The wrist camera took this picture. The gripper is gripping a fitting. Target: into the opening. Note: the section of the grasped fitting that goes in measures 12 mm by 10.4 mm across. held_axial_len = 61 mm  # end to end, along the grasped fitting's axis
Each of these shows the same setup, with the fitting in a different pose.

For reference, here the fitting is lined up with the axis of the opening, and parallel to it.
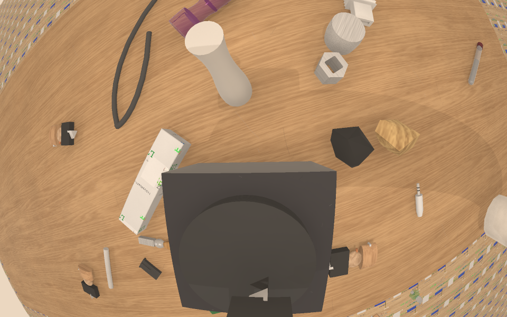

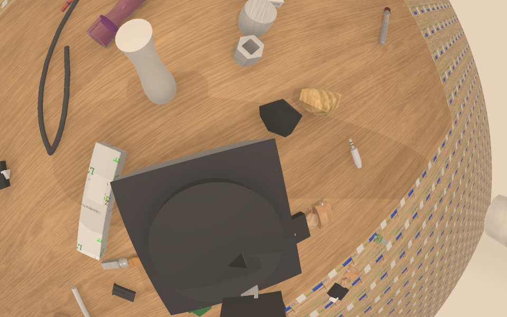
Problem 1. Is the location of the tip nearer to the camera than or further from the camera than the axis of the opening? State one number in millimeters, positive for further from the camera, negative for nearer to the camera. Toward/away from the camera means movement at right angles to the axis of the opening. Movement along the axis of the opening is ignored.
10.2
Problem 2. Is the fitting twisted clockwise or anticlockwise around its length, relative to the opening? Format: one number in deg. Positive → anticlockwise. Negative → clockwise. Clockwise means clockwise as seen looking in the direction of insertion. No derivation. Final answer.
-4
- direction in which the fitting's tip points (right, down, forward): [-0.02, -0.11, 0.99]

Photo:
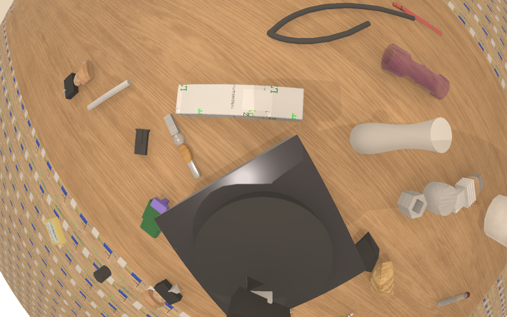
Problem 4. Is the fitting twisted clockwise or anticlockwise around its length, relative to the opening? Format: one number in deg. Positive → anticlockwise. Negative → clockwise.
29
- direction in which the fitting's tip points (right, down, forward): [0.07, -0.06, 1.00]

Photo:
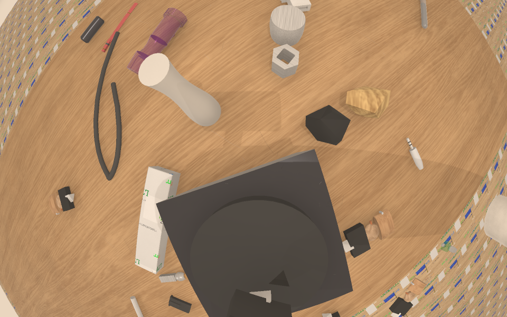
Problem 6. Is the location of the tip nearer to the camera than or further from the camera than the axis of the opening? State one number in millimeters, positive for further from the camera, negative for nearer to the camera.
3.8
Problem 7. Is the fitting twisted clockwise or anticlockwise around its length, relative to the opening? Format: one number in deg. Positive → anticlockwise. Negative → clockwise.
-41
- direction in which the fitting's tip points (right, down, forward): [0.07, -0.06, 1.00]

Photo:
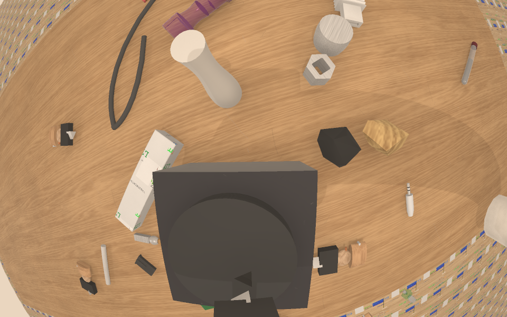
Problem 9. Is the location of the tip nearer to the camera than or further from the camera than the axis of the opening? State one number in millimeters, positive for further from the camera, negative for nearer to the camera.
2.0
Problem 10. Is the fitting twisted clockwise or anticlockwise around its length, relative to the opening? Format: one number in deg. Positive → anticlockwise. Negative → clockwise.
0
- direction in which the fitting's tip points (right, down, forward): [-0.12, -0.01, 0.99]

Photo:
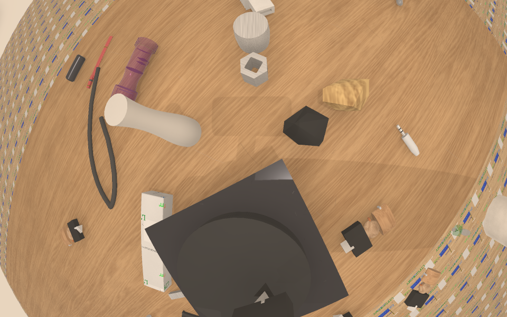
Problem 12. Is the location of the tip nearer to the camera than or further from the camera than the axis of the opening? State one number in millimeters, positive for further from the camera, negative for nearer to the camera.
0.0
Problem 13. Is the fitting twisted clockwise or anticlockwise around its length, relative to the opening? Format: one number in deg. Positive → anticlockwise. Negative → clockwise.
0
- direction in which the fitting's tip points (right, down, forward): [0.11, 0.01, 0.99]

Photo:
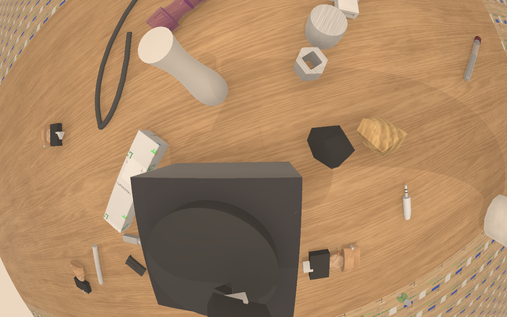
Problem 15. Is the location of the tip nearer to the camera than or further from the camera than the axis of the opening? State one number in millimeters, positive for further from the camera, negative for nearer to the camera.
-3.6
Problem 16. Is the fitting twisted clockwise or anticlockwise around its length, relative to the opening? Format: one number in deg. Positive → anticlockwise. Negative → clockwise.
-26
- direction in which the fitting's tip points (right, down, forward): [-0.21, -0.03, 0.98]
